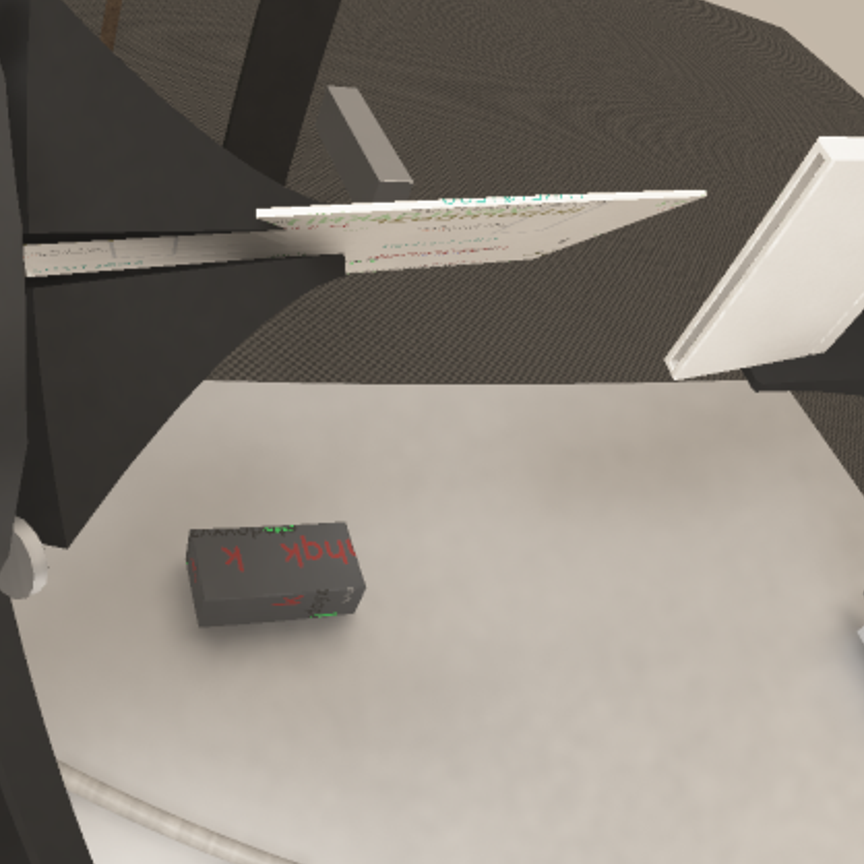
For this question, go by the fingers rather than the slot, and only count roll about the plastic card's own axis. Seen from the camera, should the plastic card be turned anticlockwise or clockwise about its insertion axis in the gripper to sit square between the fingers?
Clockwise

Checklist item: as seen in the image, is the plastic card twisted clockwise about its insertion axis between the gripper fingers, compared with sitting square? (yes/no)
No

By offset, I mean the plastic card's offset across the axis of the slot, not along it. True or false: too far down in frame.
False

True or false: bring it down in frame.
True

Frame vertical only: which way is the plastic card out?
Toward the top

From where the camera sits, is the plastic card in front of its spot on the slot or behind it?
behind

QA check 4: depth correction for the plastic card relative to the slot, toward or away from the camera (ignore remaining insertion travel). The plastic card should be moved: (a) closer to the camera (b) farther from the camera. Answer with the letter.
a

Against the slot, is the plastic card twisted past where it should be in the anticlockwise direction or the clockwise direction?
clockwise
